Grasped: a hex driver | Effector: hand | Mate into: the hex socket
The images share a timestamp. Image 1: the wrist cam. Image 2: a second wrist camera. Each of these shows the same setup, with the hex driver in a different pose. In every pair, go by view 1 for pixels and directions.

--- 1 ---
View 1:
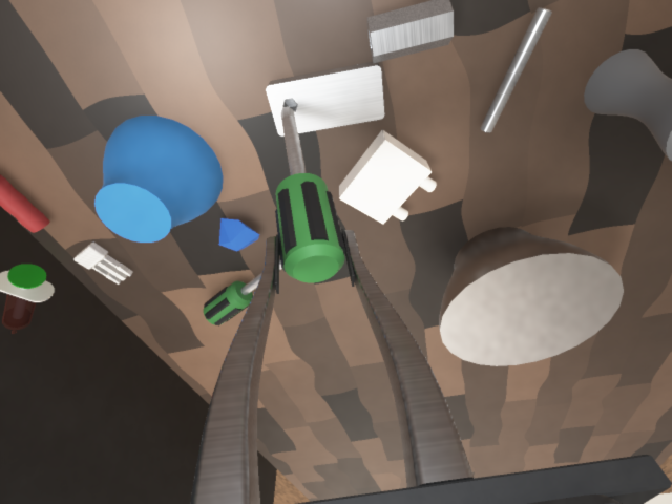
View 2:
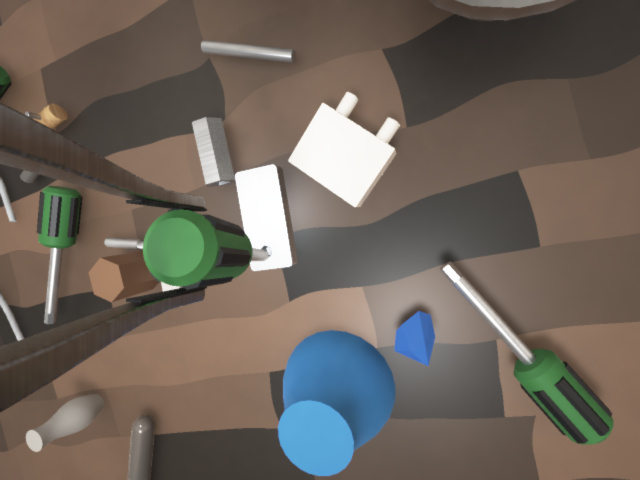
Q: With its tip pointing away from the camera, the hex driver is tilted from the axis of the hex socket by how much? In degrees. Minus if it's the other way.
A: -8

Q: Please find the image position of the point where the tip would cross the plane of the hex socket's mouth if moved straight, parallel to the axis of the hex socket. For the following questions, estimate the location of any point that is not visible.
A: [288, 108]

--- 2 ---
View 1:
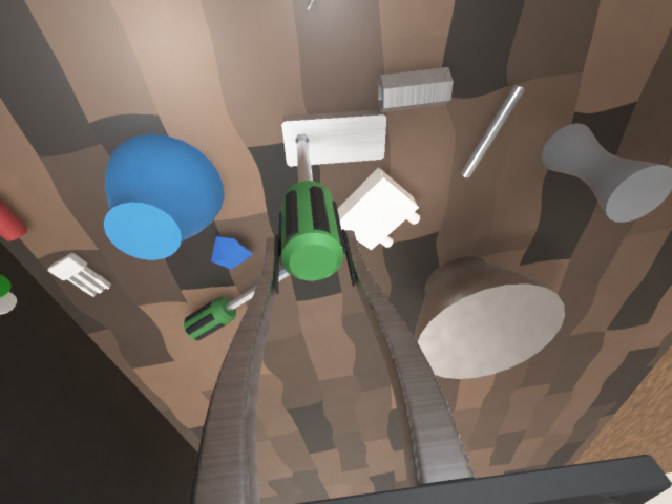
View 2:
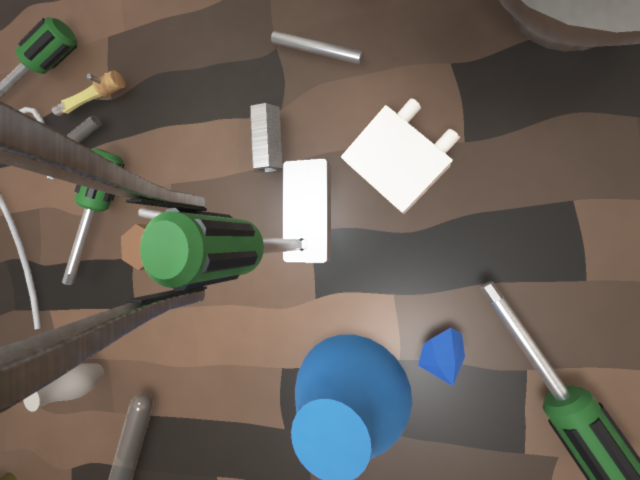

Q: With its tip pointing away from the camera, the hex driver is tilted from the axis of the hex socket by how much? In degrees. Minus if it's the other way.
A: 0

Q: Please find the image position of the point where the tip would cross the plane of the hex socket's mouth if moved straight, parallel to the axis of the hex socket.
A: [301, 140]

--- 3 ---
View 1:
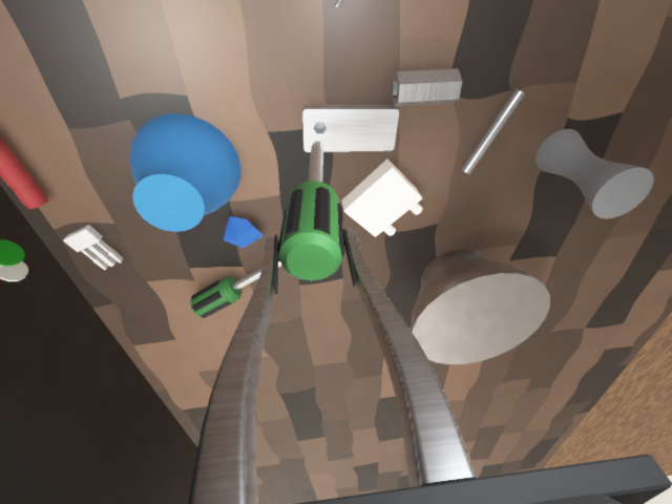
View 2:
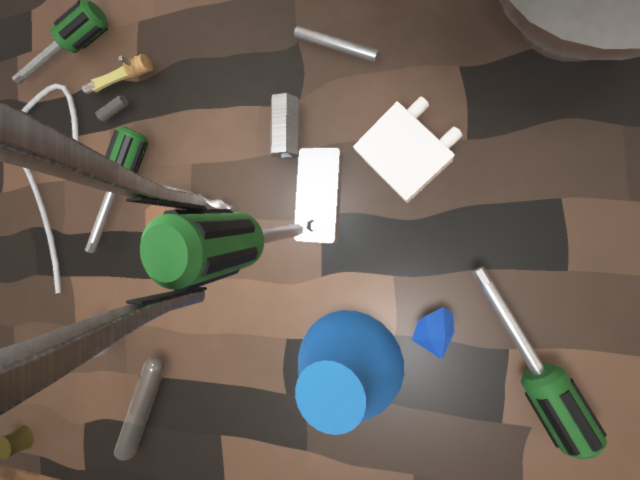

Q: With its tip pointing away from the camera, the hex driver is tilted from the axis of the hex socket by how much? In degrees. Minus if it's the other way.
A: 1

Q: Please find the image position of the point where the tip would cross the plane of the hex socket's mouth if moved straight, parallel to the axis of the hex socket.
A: [314, 129]

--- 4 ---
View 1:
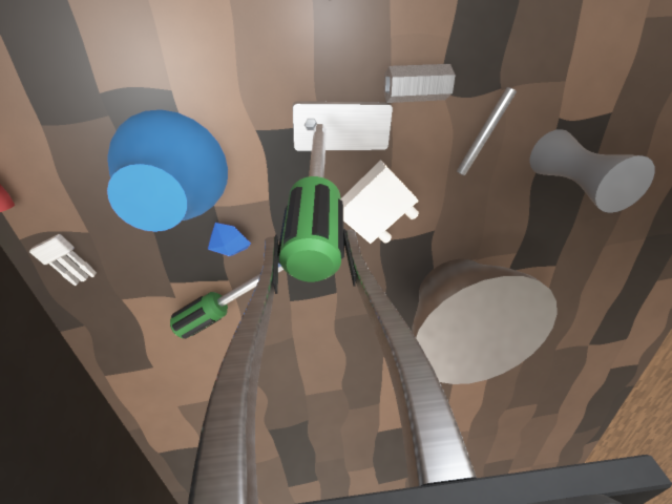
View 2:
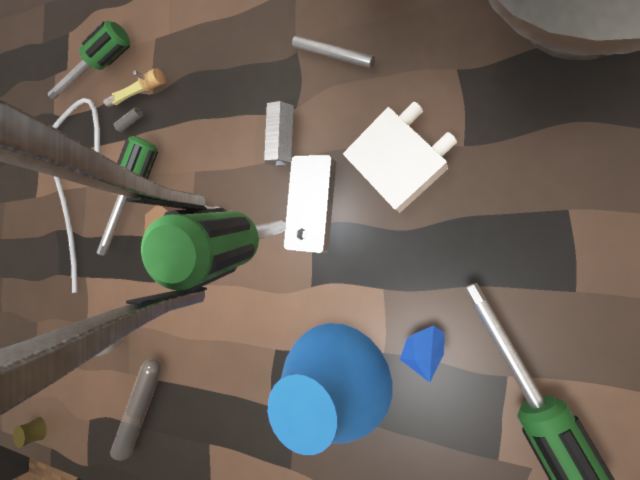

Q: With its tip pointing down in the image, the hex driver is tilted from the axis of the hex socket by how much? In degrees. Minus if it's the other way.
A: -13

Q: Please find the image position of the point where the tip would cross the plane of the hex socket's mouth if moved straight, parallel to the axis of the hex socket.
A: [316, 120]

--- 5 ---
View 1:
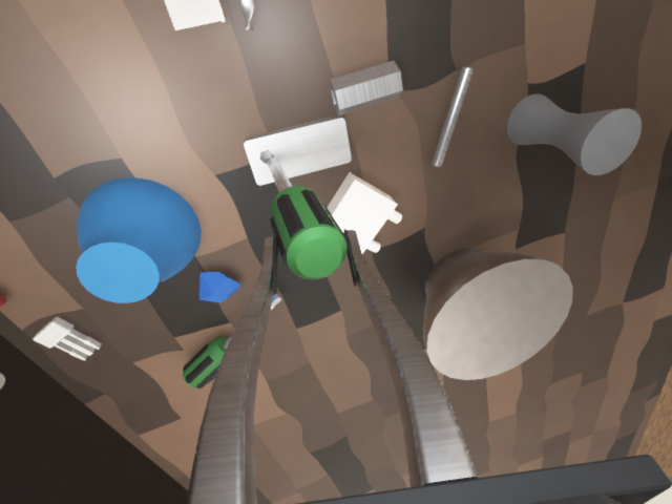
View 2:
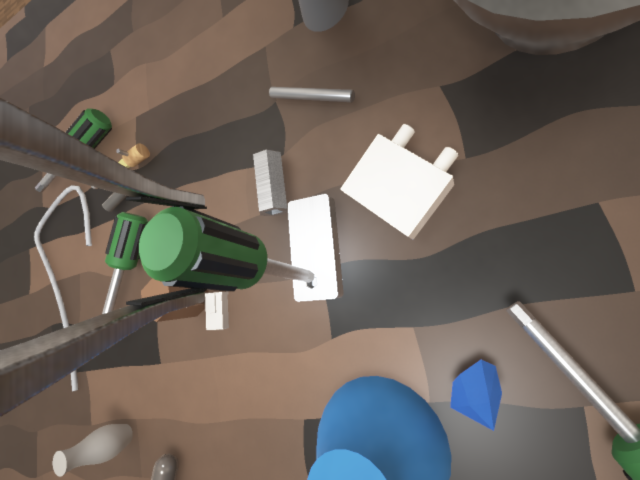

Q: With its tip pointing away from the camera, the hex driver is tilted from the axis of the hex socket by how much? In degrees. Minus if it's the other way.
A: -2

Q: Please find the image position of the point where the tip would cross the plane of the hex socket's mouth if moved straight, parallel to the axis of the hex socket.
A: [272, 160]

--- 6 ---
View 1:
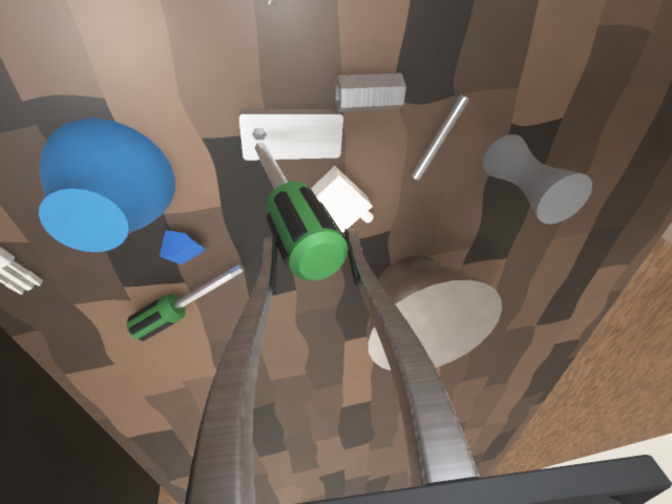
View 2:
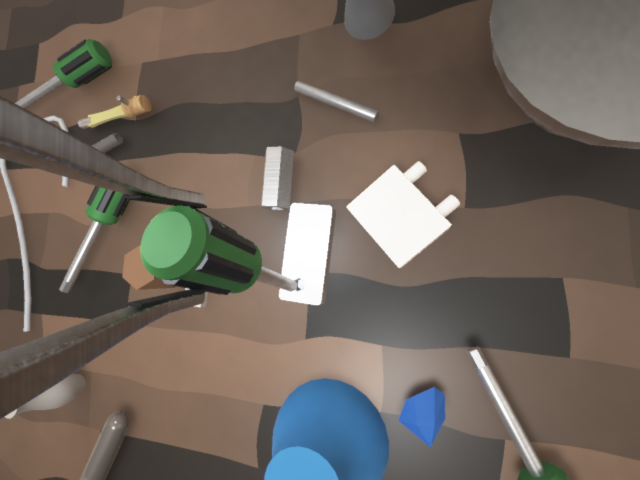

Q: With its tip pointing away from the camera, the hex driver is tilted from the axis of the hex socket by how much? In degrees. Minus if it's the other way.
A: 0

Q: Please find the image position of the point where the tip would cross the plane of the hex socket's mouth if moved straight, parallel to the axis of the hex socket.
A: [259, 137]
